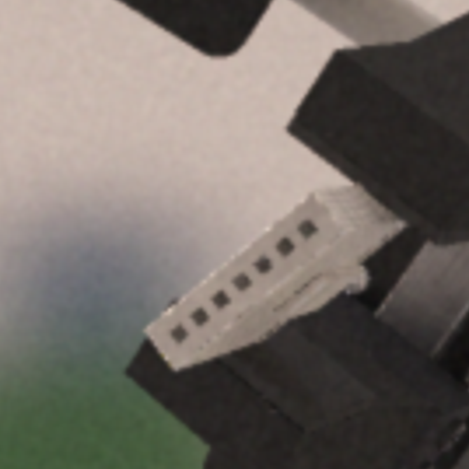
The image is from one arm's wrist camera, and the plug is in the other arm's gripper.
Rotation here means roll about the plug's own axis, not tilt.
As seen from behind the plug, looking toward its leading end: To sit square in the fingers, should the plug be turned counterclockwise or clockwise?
Clockwise
